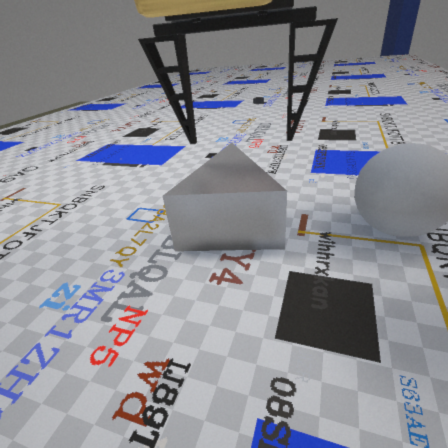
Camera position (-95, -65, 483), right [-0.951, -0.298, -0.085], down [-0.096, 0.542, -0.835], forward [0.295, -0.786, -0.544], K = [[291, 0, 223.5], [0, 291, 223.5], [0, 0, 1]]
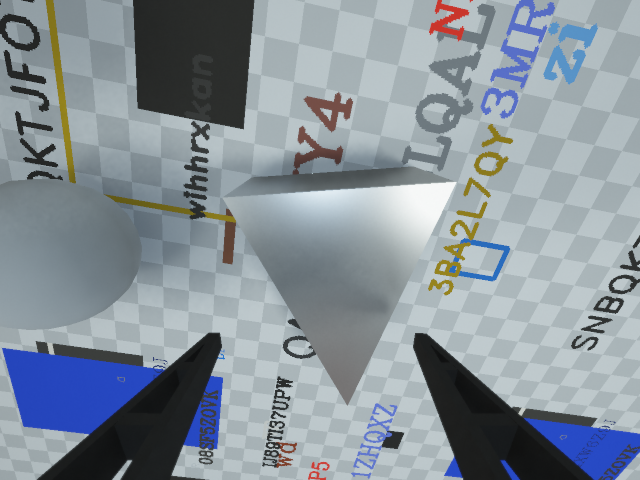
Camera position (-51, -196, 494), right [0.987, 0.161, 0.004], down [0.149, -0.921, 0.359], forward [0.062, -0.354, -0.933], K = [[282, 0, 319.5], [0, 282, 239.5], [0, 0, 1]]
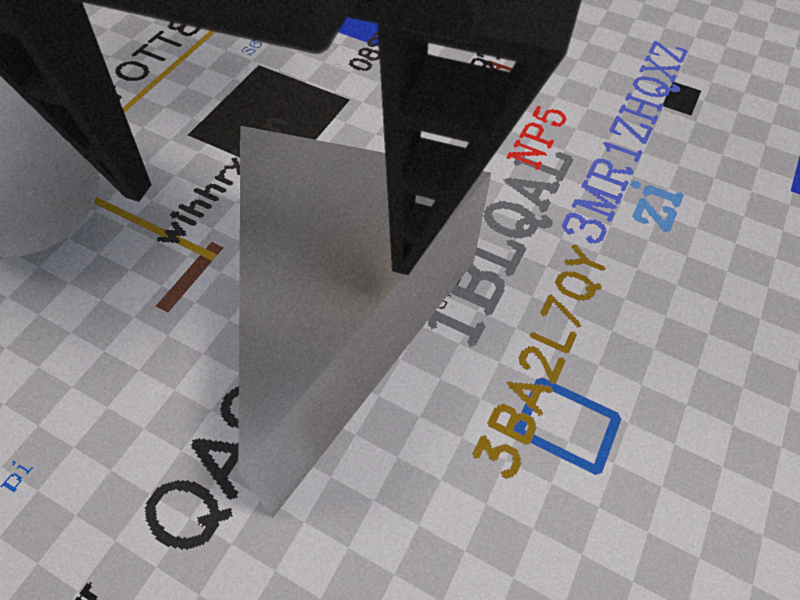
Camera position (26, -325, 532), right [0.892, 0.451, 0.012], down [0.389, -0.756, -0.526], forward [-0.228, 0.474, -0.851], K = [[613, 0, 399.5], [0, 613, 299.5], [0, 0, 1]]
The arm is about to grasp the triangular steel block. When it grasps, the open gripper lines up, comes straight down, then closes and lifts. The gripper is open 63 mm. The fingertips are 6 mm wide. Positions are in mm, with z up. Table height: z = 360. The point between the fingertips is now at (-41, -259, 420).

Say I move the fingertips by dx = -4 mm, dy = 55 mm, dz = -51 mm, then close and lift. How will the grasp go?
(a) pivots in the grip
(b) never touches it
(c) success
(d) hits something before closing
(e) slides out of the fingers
b

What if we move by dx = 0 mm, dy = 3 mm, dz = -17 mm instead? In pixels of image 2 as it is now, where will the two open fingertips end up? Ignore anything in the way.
(235, 302) and (402, 303)

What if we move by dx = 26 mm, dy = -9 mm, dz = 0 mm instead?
(297, 370) and (480, 371)
